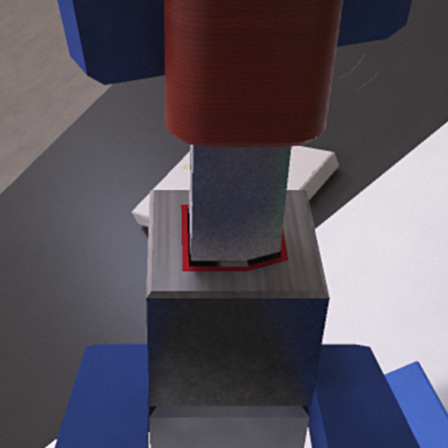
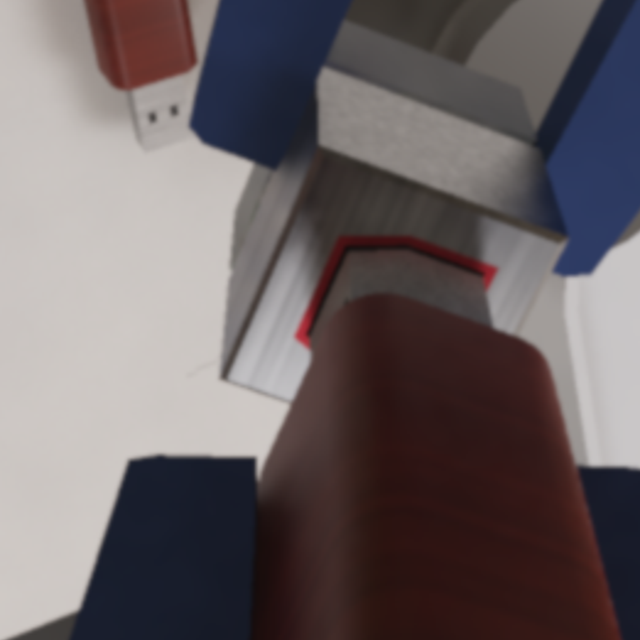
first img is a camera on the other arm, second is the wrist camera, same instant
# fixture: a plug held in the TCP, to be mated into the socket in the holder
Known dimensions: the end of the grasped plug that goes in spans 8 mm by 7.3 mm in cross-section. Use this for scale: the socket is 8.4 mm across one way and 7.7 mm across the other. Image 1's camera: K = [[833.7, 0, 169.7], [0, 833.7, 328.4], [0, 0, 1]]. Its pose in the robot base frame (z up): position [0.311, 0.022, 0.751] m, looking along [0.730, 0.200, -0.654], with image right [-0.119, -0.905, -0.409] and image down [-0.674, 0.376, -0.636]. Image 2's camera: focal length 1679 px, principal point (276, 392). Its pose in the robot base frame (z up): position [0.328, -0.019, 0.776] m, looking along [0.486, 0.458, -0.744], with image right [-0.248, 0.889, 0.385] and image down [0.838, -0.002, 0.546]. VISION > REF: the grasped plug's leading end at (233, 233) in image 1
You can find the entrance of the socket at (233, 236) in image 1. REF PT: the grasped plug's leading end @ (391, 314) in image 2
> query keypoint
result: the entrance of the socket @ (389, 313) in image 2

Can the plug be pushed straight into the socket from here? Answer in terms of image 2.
Yes. It's lined up and straight, so guide it straight in.
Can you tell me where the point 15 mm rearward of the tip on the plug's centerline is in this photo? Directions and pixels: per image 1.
(243, 64)
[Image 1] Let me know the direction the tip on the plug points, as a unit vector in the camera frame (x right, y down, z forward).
[0.00, 0.74, 0.67]
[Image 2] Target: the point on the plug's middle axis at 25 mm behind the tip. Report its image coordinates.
(417, 594)
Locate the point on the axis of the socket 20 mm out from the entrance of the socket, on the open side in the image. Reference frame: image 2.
(409, 520)
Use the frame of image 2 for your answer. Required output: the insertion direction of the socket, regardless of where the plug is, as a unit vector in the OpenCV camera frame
[0.02, -0.50, 0.87]
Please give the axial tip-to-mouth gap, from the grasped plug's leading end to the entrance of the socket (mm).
0.4 mm
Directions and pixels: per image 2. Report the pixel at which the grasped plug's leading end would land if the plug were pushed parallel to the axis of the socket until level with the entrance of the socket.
(390, 311)
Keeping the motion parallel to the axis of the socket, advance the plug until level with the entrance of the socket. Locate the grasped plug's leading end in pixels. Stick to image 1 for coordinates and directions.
(233, 237)
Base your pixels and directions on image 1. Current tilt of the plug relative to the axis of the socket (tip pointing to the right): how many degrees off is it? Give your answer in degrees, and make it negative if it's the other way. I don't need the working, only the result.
0
